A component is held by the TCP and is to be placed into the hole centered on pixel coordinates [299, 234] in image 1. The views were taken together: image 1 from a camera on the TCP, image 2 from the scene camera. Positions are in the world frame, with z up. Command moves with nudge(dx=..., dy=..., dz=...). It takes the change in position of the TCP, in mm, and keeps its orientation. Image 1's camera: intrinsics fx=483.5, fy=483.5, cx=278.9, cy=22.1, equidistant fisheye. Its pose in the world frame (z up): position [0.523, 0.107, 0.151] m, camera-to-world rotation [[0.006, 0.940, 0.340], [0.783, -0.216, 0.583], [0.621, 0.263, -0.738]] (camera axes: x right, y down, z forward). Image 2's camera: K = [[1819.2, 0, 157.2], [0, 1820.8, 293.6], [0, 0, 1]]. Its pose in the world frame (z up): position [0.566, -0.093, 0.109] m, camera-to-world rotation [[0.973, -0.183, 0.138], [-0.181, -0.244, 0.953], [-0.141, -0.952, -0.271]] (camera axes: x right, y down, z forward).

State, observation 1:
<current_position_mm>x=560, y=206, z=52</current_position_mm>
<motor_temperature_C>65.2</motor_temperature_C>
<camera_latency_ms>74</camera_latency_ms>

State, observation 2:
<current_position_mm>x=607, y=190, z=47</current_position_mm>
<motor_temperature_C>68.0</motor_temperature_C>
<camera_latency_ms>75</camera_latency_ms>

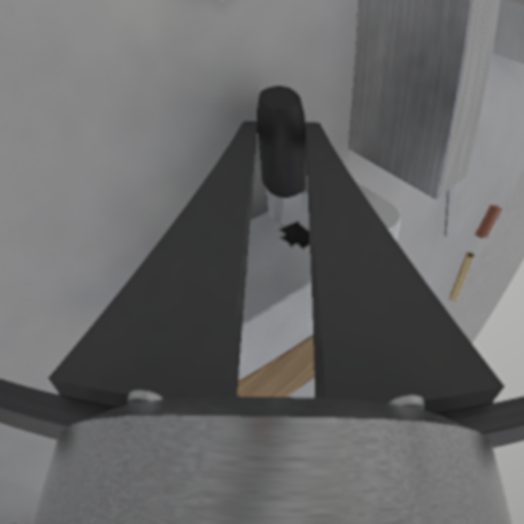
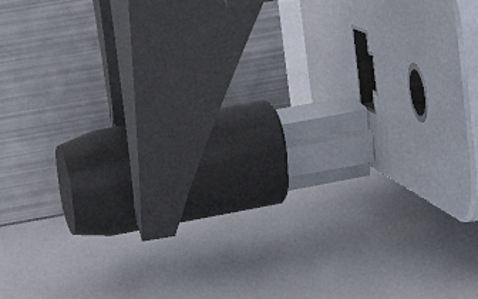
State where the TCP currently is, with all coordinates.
x=607, y=190, z=47
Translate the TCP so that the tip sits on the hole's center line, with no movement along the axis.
nudge(dx=0, dy=-3, dz=11)
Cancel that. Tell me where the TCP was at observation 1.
x=560, y=206, z=52
